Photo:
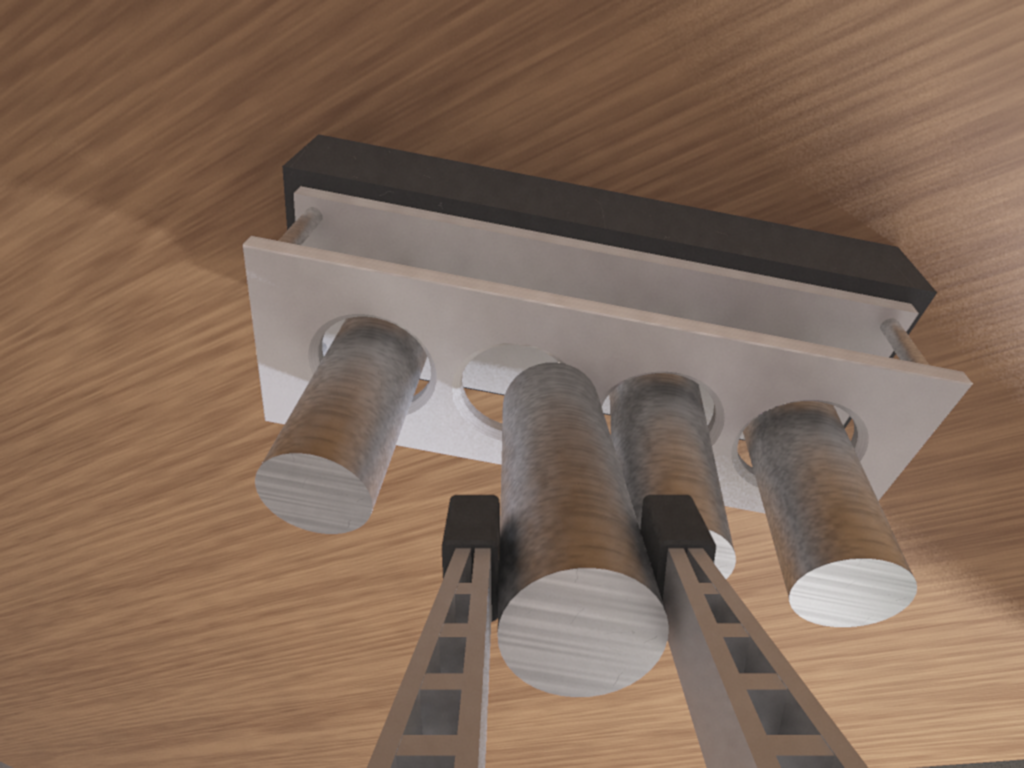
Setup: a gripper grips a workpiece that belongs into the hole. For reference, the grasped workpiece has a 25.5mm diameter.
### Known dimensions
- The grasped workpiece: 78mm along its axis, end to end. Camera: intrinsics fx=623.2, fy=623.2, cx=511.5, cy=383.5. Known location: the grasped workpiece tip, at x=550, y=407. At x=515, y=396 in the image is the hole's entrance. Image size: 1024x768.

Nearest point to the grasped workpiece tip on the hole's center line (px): x=513, y=407
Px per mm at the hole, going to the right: 3.7
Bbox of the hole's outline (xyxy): [459, 349, 572, 437]
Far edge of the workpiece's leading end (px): x=546, y=448
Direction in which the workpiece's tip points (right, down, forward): [0.00, -0.40, 0.92]
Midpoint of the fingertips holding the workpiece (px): x=569, y=531
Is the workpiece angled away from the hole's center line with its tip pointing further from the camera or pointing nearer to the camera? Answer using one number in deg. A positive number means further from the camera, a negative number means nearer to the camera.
15.1
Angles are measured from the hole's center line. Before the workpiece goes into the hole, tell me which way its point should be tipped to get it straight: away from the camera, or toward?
Toward
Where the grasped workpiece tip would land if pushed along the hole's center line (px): x=551, y=395
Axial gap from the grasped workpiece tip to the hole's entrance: 4.8 mm
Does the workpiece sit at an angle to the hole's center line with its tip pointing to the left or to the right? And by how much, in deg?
Left, 4.9°
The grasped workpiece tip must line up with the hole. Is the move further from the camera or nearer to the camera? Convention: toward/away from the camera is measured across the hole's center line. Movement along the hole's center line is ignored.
Further
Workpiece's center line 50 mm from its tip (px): x=566, y=521
